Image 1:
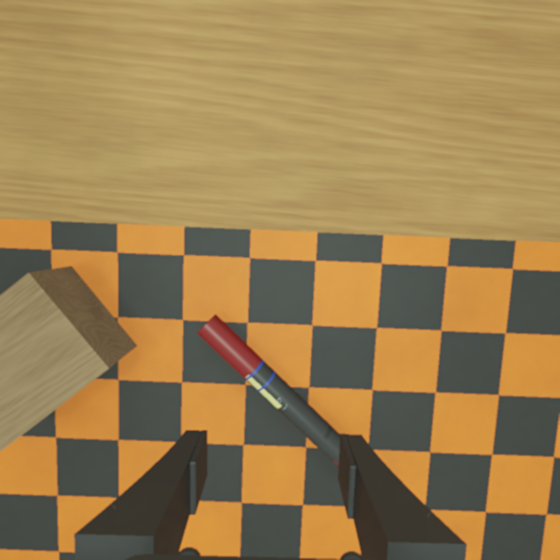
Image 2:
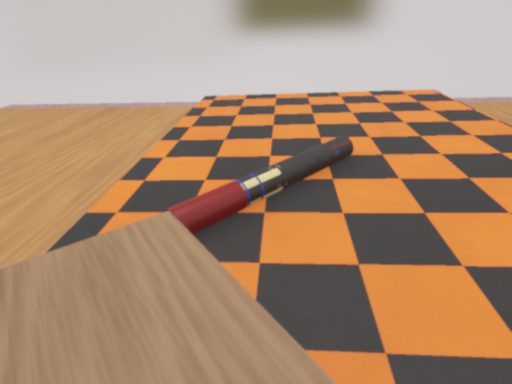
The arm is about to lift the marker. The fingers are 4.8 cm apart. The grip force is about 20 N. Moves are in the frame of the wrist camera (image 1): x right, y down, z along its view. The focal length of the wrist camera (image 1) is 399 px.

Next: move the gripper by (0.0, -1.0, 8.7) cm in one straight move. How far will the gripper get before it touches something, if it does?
All the way

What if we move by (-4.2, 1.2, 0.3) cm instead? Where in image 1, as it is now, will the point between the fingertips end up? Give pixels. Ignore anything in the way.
(161, 482)

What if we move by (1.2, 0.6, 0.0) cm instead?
(306, 471)
